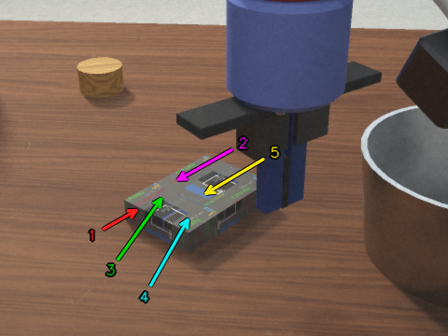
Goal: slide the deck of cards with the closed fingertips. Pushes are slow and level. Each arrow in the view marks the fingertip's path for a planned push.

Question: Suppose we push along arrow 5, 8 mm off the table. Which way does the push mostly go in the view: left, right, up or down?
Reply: left

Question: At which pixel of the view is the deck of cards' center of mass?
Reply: (198, 200)

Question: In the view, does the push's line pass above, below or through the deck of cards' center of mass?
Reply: Through it

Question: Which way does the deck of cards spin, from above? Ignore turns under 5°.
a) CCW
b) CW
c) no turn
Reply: c
